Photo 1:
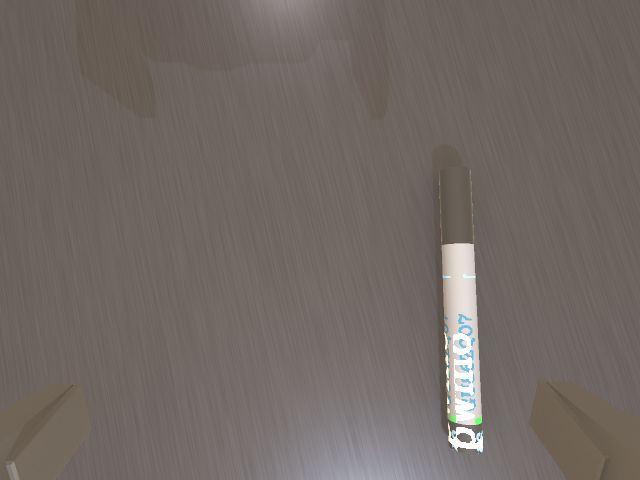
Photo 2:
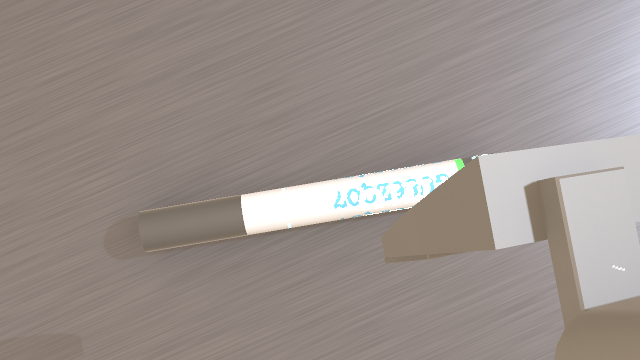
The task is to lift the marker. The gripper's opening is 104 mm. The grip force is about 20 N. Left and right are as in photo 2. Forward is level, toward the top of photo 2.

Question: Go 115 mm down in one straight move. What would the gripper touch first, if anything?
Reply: The table
